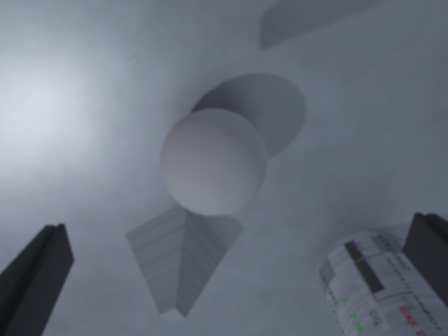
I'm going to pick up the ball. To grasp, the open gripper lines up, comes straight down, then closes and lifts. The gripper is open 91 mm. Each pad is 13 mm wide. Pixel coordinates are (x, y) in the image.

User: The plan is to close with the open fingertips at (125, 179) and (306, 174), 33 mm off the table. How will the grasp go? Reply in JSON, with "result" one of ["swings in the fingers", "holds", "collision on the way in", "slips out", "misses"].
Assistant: {"result": "holds"}
